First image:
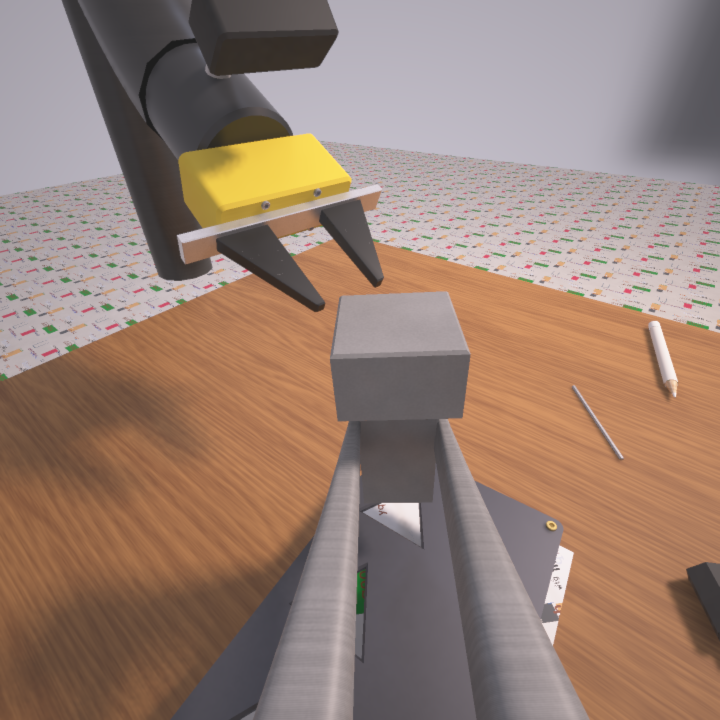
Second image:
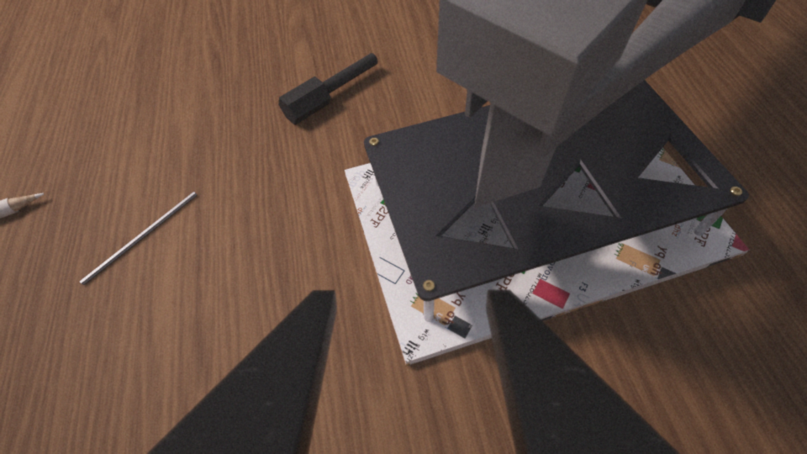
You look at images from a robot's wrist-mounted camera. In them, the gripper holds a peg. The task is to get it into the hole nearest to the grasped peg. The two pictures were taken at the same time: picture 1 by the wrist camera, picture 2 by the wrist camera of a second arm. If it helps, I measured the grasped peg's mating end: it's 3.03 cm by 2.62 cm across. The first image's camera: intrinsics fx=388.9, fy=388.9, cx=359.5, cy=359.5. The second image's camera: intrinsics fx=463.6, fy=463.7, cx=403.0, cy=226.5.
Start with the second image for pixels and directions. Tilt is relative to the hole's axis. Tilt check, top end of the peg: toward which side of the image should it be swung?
Left
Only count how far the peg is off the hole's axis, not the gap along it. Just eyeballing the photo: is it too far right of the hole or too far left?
It's too far right.
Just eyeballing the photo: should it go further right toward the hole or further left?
It should go further left.
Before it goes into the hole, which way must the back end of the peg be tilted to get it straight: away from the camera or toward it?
The back end must be tilted 3° away from the camera.
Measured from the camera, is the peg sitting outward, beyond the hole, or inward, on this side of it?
Outward
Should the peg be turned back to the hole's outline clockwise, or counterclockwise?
clockwise
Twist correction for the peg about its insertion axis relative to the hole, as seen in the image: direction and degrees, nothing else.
clockwise 32°
